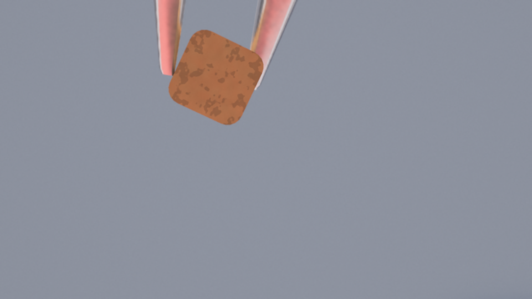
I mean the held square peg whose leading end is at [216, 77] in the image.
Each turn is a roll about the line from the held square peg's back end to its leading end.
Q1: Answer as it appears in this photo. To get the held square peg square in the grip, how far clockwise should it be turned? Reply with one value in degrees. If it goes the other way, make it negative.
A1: -16

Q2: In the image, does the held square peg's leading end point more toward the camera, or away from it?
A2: toward

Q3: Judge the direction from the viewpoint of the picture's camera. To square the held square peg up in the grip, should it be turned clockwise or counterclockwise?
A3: counterclockwise

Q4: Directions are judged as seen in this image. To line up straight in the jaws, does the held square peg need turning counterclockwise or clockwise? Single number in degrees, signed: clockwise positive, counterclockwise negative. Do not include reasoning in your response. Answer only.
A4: -16

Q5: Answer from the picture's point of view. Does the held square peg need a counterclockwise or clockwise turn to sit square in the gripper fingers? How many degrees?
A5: counterclockwise, 16°
